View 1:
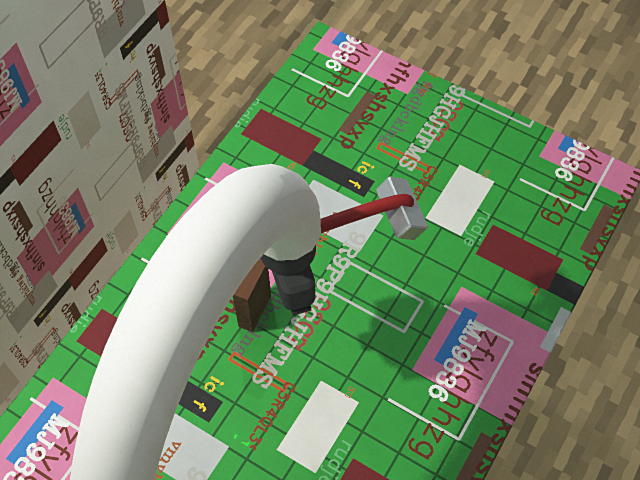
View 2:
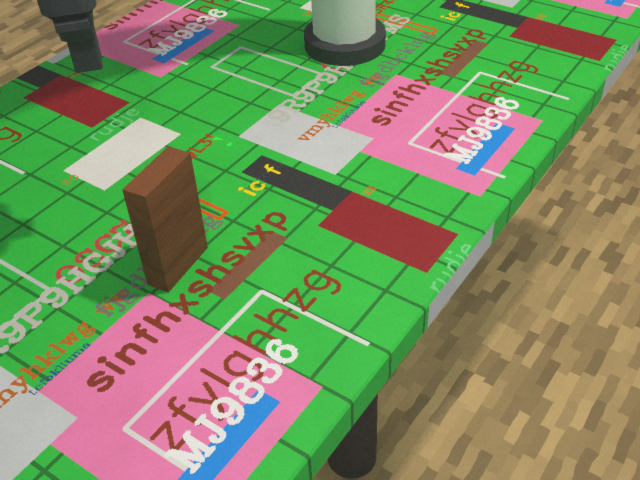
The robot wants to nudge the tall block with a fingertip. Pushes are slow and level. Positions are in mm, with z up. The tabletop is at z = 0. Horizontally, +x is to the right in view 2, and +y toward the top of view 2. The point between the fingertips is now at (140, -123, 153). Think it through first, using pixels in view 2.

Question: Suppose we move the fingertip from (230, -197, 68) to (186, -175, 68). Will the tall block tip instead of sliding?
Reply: Center of mass: (168, 220)
Path: (217, 217) to (162, 199)
The push is 68 mm up, and the edge of the base is 10 mm past the center of mass.
Tipping takes table friction over about 0.1, and most tables have more.
Answer: Yes.
